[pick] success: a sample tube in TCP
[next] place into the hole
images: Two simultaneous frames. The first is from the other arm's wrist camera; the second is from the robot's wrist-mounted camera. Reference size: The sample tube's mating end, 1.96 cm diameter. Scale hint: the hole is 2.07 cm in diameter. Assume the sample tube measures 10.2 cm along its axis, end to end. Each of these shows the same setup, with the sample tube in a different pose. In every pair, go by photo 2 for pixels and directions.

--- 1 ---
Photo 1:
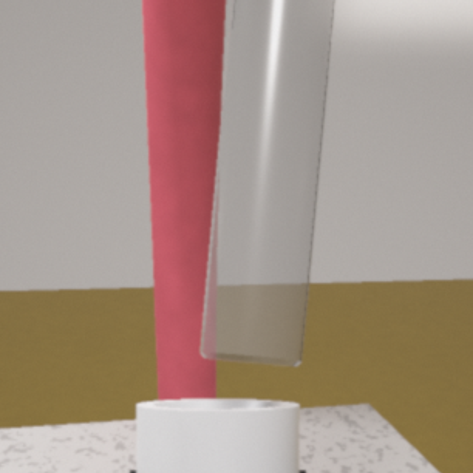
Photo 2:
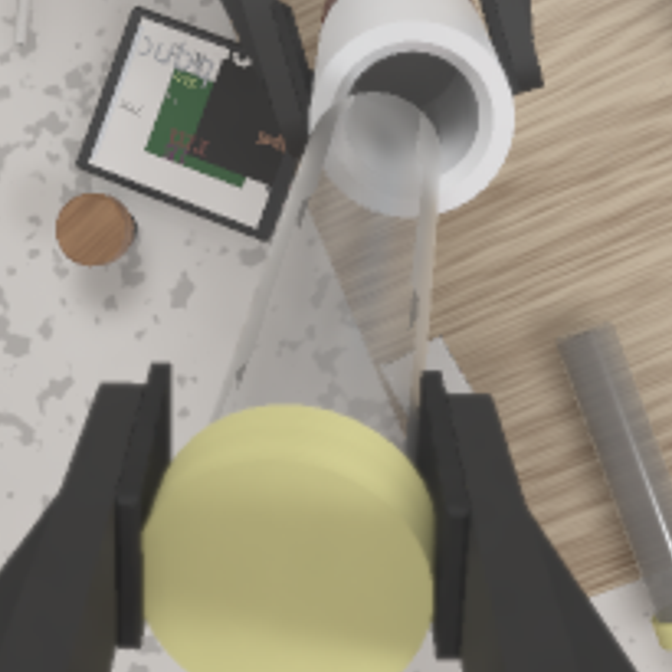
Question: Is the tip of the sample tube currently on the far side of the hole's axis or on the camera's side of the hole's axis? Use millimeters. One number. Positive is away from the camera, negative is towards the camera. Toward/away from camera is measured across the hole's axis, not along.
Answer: 2.3
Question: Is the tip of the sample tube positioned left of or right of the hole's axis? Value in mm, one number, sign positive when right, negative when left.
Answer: -5.9
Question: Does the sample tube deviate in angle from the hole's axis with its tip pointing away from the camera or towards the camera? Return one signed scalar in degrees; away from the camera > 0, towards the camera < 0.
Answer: -2
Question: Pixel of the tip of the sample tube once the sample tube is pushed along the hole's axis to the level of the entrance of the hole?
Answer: (373, 139)

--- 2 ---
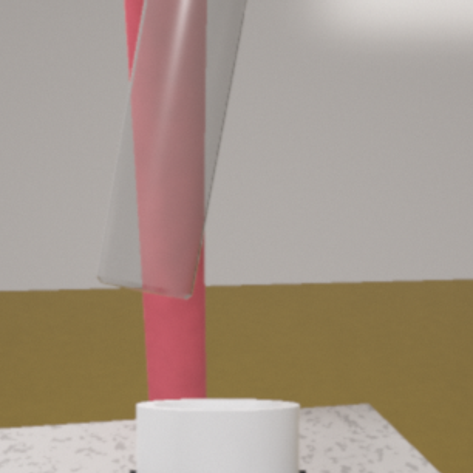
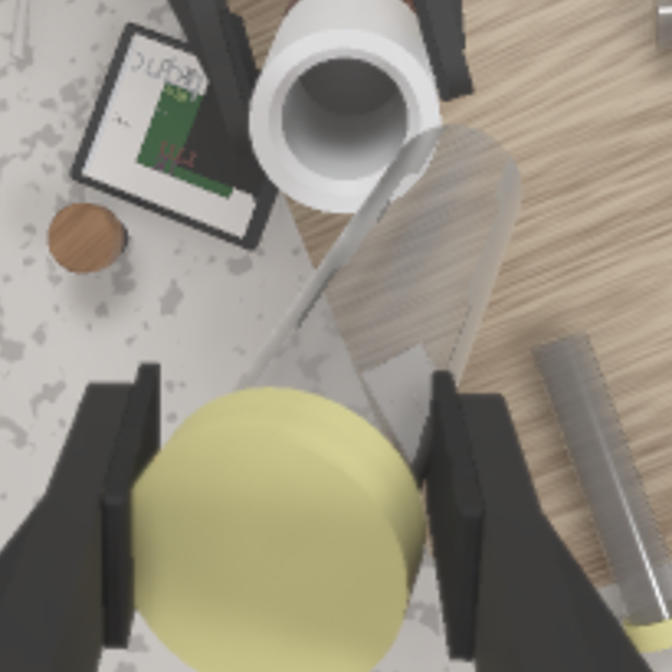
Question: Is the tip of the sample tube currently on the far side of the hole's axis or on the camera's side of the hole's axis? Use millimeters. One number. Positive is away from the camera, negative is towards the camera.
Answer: 4.6
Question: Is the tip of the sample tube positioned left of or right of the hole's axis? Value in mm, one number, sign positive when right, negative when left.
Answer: 16.6
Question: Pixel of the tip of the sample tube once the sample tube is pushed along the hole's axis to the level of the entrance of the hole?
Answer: (448, 146)

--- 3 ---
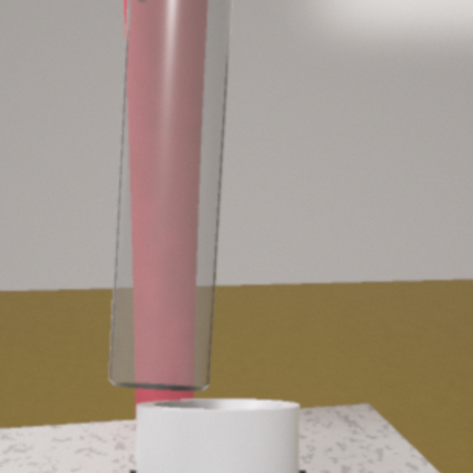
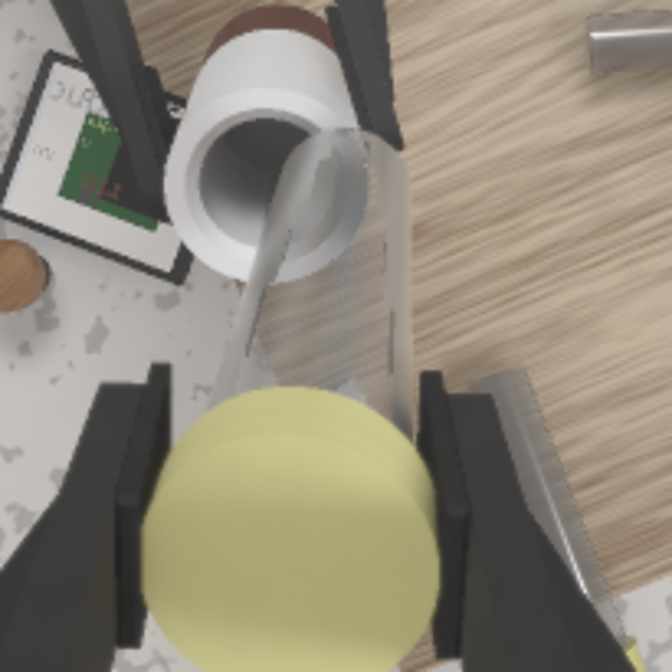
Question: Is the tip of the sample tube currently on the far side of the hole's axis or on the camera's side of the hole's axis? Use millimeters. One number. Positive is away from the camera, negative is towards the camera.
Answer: -0.8
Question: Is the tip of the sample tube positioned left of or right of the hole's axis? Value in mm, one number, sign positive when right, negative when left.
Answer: 11.7
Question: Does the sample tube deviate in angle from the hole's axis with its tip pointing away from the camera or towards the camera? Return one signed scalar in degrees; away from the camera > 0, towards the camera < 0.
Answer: 0
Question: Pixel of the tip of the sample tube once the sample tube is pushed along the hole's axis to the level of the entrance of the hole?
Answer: (344, 183)

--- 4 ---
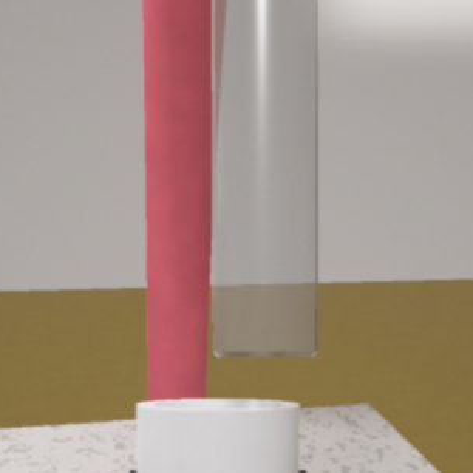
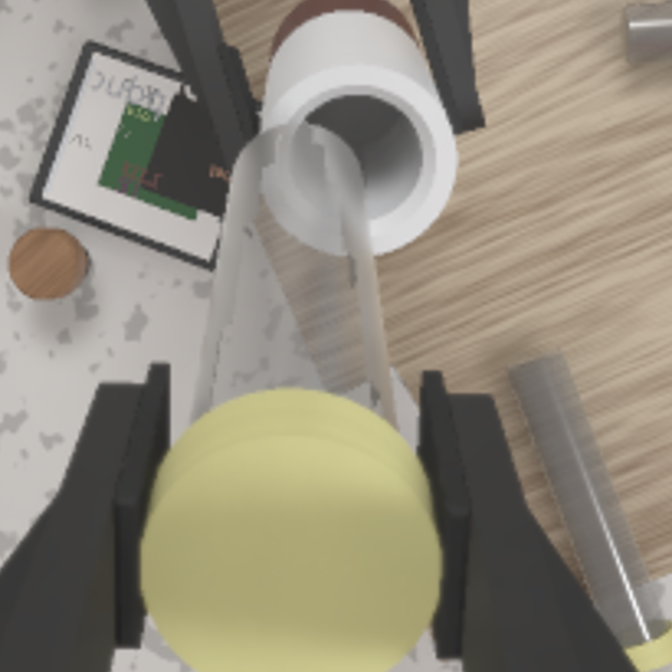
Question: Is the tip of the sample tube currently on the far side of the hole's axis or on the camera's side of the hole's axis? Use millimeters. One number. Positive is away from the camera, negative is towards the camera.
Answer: 0.5
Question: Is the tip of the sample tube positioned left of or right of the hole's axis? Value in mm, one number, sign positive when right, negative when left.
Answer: -9.0
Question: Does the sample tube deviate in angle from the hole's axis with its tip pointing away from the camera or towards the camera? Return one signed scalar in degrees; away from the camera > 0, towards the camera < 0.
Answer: 0
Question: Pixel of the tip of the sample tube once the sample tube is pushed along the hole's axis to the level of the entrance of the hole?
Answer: (297, 168)

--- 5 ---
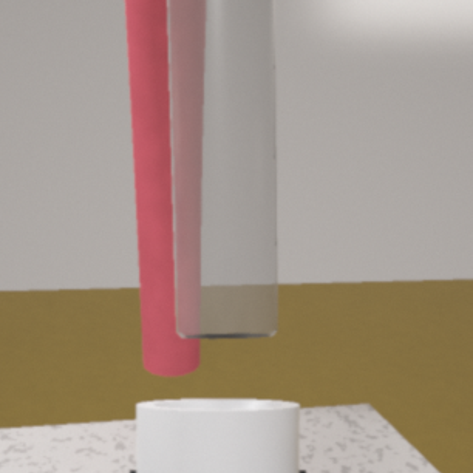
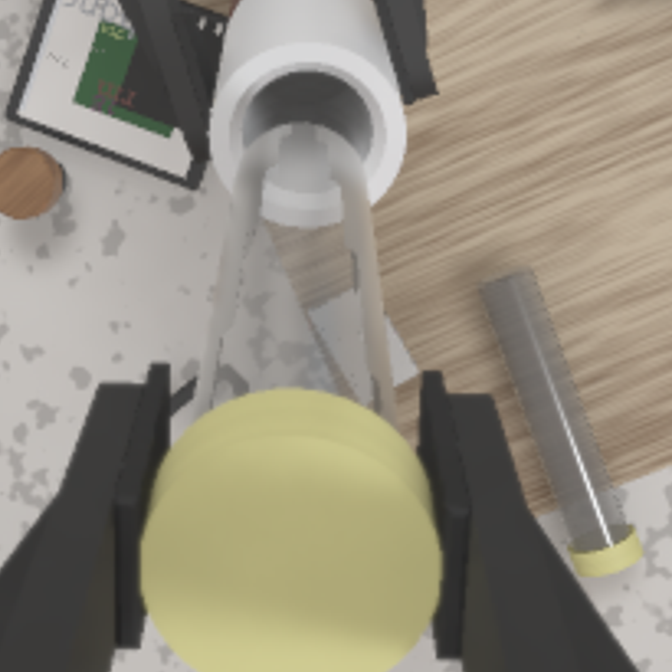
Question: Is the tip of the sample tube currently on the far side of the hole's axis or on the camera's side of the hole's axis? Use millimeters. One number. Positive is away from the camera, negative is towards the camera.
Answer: 2.7
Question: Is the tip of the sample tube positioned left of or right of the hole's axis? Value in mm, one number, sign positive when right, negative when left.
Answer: -1.0
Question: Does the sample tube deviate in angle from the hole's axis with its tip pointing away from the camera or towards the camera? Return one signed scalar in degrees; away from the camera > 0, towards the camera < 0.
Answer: 5
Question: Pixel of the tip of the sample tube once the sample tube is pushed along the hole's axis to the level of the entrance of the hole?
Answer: (300, 153)

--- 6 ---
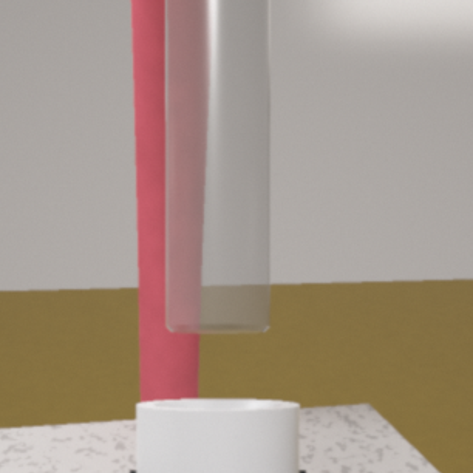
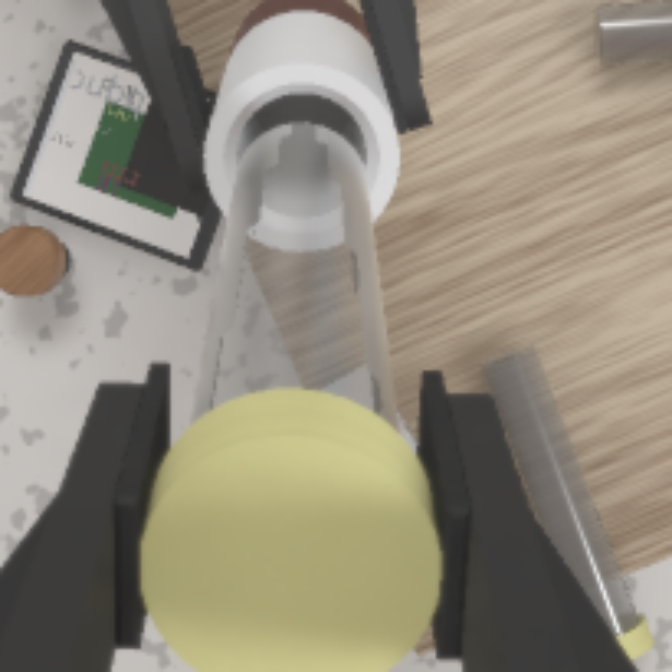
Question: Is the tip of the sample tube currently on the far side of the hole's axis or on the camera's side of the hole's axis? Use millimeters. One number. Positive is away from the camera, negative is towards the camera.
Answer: 0.0
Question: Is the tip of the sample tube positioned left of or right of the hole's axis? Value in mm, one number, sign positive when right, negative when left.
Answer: 0.0
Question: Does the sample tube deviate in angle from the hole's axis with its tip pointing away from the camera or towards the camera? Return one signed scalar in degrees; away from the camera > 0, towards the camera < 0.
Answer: 0
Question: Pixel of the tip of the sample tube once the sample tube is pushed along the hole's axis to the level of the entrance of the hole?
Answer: (301, 159)
